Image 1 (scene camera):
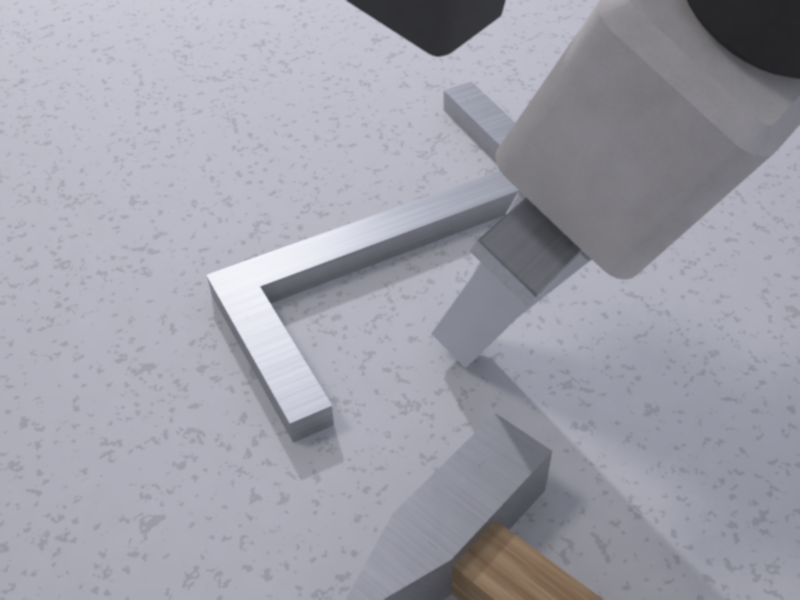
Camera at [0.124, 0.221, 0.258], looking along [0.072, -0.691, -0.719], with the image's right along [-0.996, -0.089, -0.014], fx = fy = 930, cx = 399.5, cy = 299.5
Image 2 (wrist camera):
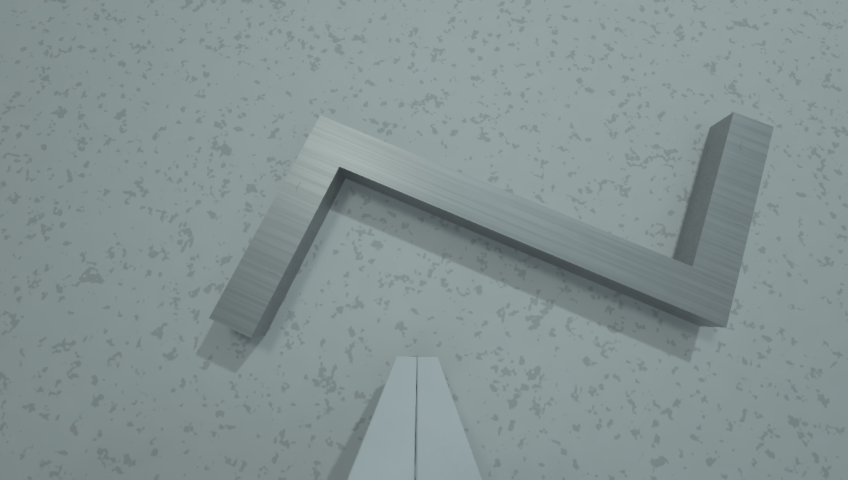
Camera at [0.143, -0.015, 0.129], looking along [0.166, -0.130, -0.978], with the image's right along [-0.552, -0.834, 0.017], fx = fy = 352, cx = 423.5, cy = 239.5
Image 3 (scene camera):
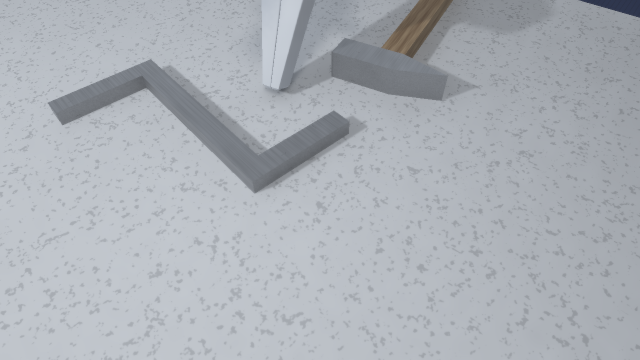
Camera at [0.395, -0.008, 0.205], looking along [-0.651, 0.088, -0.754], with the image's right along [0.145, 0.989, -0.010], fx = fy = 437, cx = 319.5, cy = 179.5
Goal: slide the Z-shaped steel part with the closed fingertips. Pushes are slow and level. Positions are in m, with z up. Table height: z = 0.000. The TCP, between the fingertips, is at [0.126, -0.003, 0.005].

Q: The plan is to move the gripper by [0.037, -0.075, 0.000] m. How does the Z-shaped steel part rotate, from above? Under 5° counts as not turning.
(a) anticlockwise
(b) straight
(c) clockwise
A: b

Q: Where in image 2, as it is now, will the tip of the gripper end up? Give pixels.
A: [529, 174]

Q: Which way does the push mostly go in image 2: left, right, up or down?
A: up

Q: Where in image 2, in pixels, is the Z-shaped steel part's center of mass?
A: [508, 219]

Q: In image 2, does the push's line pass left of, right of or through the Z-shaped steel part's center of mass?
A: Through it
